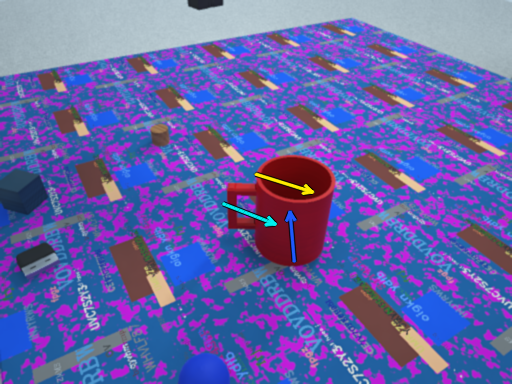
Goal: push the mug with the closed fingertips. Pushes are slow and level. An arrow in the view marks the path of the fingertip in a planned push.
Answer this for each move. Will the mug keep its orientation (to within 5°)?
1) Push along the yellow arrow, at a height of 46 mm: No.
